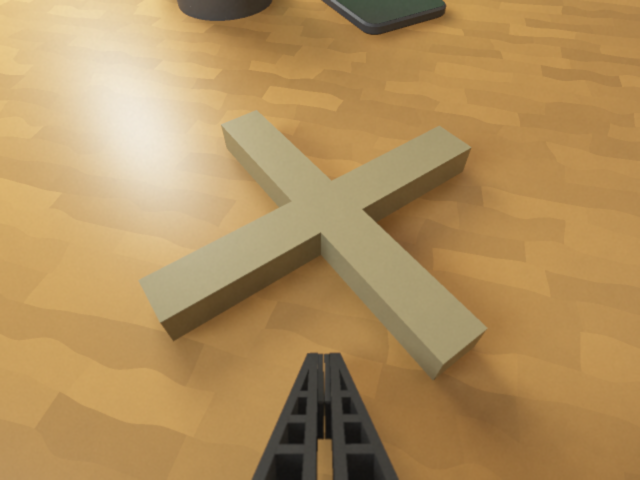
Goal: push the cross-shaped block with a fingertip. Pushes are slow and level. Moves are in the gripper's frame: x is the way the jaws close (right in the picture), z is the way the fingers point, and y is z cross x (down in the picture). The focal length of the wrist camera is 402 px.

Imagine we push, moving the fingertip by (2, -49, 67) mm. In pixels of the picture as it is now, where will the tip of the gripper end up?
(327, 197)

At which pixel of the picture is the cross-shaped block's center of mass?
(326, 217)

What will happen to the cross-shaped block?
It slides along with almost no turn.
